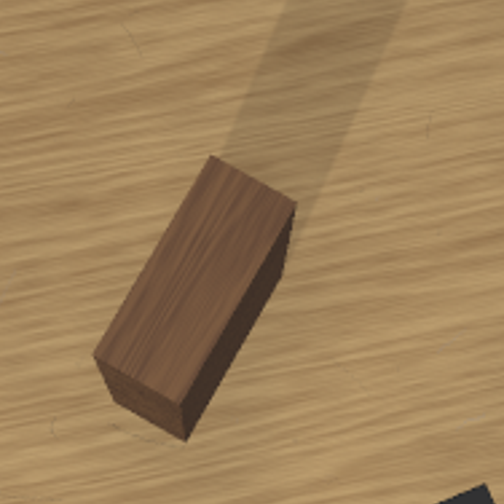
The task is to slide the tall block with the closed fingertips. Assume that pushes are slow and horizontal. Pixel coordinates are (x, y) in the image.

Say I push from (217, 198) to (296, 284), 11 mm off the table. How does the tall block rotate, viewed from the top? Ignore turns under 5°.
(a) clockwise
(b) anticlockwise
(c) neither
a
